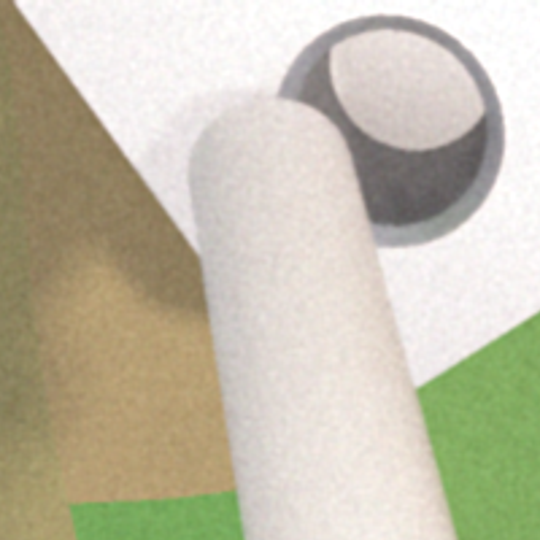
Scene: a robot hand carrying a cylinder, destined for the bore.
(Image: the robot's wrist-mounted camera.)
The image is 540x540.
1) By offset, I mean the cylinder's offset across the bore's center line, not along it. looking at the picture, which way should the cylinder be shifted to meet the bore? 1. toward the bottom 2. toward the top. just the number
2
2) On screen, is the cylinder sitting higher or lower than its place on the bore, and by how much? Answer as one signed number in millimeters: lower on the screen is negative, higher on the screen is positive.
-2 mm
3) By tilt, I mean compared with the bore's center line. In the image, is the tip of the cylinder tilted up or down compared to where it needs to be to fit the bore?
up
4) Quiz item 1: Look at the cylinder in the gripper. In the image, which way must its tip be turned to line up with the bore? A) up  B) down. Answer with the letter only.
B
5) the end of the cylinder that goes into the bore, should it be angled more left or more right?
right
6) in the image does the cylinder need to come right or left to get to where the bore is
right
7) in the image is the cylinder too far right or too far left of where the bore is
too far left
